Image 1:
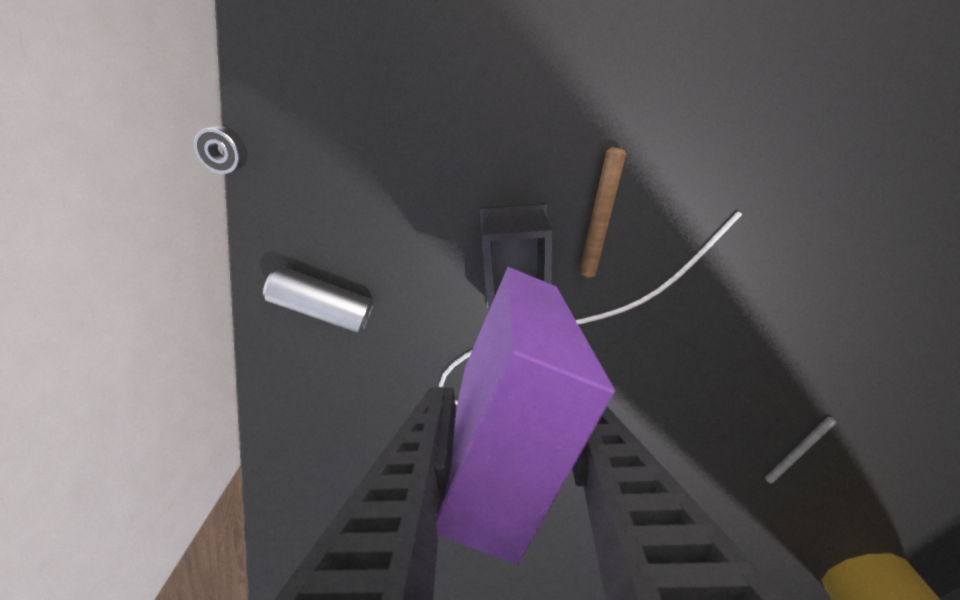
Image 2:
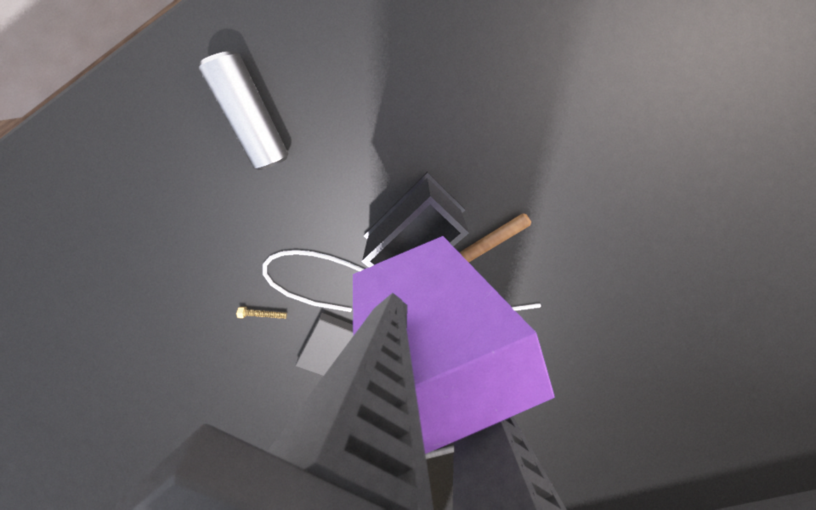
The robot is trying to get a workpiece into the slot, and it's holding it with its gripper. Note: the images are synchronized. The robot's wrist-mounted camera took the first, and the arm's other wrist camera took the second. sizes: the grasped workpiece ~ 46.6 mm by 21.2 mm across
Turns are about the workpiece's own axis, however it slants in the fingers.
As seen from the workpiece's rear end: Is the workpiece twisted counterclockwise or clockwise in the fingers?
Clockwise
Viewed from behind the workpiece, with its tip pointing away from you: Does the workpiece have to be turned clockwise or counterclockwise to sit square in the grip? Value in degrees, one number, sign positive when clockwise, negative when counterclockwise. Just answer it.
-26
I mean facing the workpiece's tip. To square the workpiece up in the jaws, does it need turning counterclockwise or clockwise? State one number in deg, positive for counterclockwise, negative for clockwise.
-26
